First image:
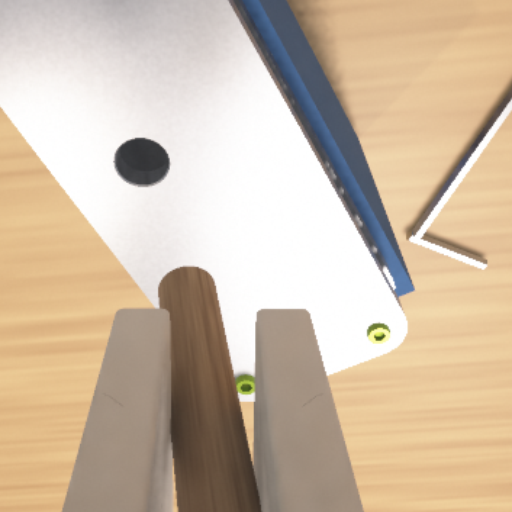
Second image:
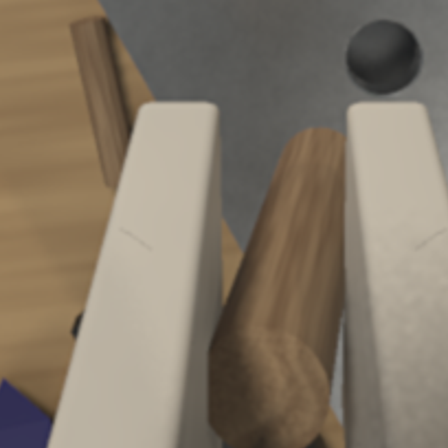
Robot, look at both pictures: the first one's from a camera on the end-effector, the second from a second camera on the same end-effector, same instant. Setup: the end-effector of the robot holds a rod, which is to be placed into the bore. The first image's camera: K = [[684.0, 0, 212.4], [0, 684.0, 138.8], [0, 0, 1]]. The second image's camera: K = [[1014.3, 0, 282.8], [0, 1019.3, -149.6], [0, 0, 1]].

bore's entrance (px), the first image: [141, 162]
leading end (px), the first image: [186, 289]
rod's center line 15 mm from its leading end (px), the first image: [201, 391]
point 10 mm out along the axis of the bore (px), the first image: [134, 197]
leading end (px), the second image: [320, 168]
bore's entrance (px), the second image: [383, 58]
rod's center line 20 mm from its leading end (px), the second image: [289, 288]
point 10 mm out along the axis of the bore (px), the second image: [395, 83]
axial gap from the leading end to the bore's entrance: 31.1 mm
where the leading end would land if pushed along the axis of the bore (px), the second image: [305, 67]
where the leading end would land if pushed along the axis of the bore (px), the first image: [196, 157]

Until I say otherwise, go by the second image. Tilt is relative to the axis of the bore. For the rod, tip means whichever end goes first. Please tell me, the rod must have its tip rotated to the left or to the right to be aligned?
To the left.

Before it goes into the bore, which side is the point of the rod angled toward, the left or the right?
It's angled toward the right.

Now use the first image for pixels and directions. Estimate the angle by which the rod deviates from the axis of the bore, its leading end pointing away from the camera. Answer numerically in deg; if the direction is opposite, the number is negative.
2

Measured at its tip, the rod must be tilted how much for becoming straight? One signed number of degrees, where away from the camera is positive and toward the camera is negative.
-2°
